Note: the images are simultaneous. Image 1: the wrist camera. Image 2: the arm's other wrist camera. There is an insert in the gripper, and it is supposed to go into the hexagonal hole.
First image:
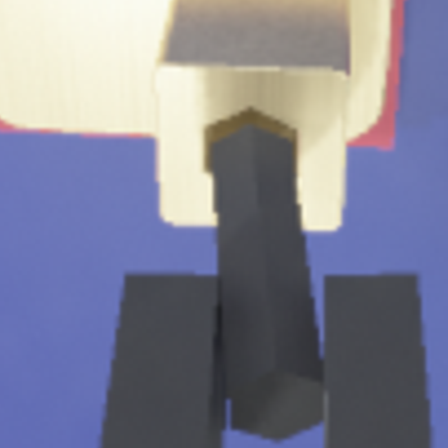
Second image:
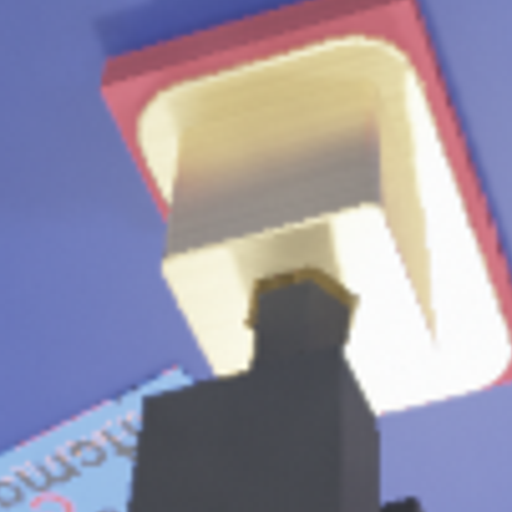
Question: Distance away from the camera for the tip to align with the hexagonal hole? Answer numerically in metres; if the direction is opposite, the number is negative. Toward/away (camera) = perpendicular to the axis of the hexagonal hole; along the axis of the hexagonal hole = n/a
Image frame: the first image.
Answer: +0.0001

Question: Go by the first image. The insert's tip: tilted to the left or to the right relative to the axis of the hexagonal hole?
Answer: left

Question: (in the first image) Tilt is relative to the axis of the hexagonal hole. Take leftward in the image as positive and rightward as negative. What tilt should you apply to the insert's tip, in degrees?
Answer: -7.5°

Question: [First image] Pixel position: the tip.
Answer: (251, 160)

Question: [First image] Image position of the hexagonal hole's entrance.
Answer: (250, 152)

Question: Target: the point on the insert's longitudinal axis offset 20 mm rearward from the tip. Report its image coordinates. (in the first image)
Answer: (261, 257)

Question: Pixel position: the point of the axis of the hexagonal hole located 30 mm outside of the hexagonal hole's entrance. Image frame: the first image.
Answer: (234, 301)

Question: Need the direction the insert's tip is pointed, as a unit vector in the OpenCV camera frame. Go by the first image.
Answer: [-0.11, -0.56, 0.82]

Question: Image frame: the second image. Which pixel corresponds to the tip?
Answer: (301, 321)

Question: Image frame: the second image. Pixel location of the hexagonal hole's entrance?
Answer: (302, 312)

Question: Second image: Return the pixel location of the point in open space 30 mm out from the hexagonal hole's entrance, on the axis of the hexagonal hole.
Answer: (299, 488)

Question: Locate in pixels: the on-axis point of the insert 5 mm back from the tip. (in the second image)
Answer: (298, 344)

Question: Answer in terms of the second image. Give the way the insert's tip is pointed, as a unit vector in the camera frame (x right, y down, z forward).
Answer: [0.02, -0.47, 0.88]

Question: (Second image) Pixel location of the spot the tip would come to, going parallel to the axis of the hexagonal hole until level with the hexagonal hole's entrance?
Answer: (301, 311)

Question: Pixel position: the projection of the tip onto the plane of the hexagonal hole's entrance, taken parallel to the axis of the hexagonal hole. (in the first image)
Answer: (252, 151)
